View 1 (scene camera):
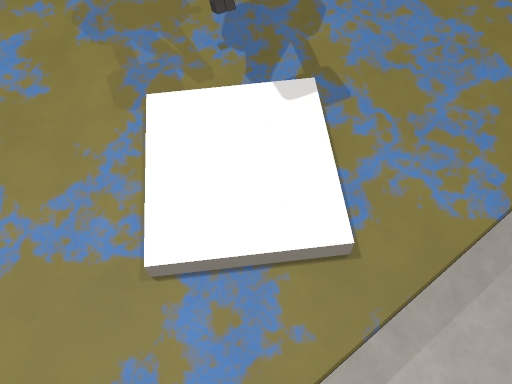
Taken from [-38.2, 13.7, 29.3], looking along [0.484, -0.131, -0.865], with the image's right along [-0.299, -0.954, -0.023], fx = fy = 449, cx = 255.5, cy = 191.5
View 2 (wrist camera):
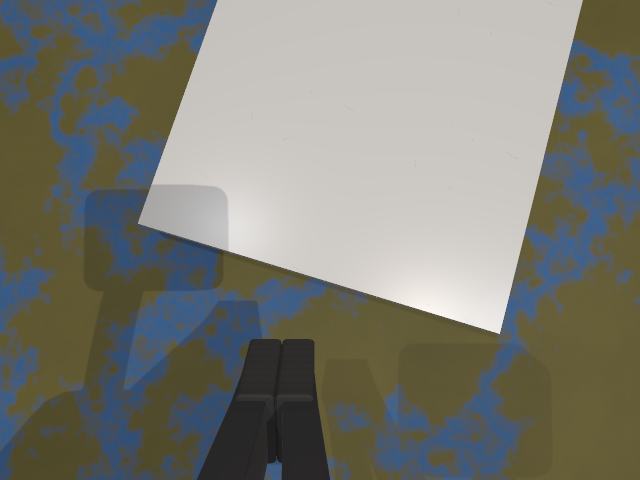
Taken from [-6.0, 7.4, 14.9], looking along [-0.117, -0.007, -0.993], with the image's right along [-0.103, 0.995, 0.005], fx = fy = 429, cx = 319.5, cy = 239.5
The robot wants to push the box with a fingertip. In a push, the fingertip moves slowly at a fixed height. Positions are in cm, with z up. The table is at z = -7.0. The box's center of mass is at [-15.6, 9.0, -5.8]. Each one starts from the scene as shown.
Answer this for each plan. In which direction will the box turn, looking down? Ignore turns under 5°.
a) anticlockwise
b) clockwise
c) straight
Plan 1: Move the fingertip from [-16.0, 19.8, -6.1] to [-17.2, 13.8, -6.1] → a
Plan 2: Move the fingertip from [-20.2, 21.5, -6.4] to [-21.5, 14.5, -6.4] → a
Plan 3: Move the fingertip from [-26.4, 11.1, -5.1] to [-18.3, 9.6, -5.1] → c
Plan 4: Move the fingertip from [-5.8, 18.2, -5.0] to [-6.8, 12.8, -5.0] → b
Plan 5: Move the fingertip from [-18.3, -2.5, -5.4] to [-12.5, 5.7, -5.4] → a
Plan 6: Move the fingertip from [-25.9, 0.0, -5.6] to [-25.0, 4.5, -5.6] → b
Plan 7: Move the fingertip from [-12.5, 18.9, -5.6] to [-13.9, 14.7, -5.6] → c
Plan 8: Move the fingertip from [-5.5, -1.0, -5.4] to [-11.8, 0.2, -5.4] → b
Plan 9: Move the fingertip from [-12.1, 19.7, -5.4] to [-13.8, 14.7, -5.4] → c
